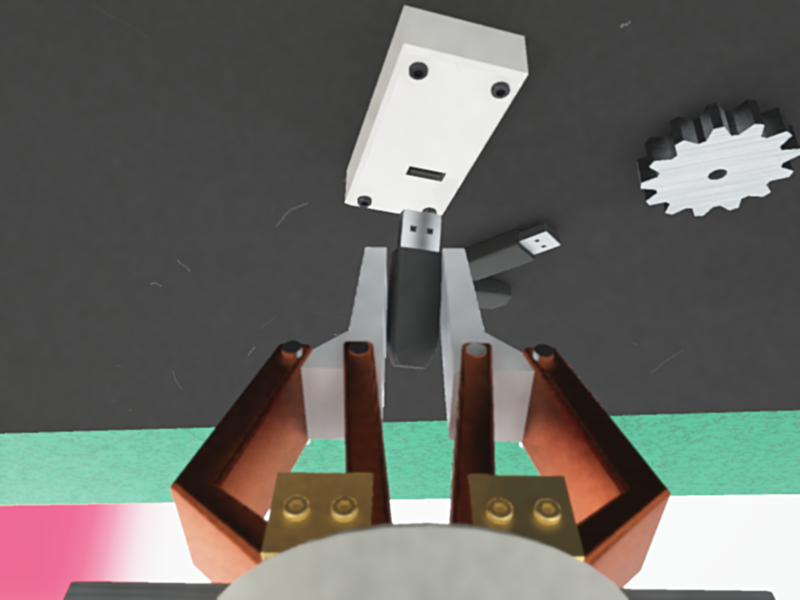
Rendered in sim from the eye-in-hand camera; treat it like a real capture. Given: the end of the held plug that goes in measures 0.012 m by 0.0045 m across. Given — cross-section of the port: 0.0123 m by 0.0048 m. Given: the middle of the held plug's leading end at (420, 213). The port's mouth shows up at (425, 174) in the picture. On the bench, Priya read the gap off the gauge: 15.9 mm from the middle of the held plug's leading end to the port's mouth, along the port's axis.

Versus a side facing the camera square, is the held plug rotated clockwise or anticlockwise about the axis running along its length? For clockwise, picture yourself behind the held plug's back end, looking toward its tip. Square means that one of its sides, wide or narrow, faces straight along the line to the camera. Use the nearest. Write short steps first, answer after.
Across its tip, its midline runs from (401, 210) to (439, 216)
Square to the camera, that would run from (400, 212) to (440, 215)
So it's rolled about 16° clockwise
=> Clockwise
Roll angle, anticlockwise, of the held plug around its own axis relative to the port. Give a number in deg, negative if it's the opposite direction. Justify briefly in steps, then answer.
Across its tip, its midline runs from (401, 210) to (439, 216)
Matched to the port, that would run from (401, 210) to (439, 216)
So it's rolled about 0°
=> 0
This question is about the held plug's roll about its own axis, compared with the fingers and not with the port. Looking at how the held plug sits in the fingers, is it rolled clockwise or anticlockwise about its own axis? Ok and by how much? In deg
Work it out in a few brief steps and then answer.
Across its tip, its midline runs from (401, 210) to (439, 216)
Square in the fingers, that would run from (400, 212) to (440, 215)
So it's rolled about 15° clockwise
=> 15° clockwise
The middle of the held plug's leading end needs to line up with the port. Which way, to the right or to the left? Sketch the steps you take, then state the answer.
Tip at (420, 213), port at (425, 174)
Gap along the axis ≈ 15.9 mm
Pushed straight in, it lands at (420, 171)
Its miss has a component of 5.2 px to the left
Scale that way ≈ 3.21 px/mm
Offset = 5.2 / 3.21 = 1.6 mm
=> Right
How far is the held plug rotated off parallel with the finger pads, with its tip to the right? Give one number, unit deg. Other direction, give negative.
4
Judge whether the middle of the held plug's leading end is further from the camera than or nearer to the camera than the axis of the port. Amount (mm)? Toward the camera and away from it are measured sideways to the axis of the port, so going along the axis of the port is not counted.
1.4 mm nearer
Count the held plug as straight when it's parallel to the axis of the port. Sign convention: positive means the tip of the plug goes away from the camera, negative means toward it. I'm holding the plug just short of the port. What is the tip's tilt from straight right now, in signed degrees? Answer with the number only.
-17
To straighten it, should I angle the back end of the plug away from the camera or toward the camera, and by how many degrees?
Toward the camera, 17 degrees
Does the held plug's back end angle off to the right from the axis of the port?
No
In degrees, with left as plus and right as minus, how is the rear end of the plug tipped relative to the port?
+4°
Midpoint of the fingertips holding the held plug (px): (414, 280)
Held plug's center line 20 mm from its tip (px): (415, 278)
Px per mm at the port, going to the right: 3.2
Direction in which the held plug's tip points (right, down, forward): [0.08, -0.98, 0.17]
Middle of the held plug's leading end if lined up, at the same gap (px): (426, 216)
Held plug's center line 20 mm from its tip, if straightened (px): (421, 271)
